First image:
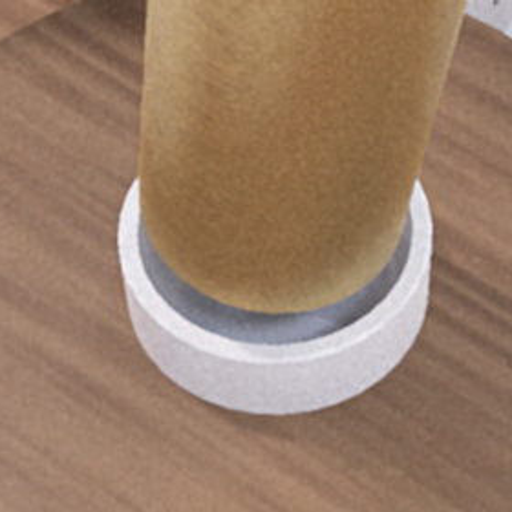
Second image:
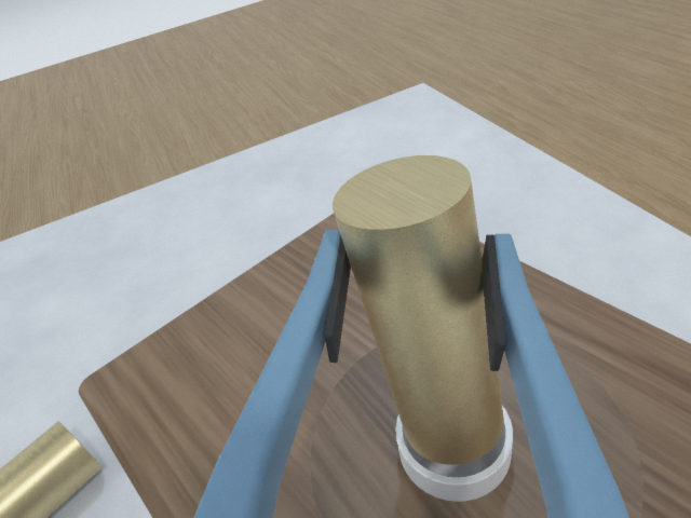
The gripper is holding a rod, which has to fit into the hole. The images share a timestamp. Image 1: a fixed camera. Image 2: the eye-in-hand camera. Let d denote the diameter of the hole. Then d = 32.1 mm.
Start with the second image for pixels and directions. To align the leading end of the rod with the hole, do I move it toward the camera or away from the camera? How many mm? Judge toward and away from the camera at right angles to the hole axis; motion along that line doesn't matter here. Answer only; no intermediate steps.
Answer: Away, 0.4 mm
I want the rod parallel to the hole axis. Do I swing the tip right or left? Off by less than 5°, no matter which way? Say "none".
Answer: Left
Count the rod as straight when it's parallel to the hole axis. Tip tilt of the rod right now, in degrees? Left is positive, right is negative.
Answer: -6°
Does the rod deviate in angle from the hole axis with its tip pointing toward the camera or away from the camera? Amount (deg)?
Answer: Toward, 5°
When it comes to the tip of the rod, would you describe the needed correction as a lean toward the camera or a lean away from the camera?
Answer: Away
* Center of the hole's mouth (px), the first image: (274,228)
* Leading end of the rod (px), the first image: (272,195)
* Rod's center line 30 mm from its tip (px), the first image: (300,27)
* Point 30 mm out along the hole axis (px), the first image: (266,52)
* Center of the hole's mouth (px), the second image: (453,428)
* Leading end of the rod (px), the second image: (452,419)
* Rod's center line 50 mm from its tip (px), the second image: (424,299)
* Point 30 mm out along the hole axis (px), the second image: (450,371)
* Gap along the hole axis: 5.6 mm
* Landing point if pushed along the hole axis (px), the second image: (453,429)
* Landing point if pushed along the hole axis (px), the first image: (274,225)
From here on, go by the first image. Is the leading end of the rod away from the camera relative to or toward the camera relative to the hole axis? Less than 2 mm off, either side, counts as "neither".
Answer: neither
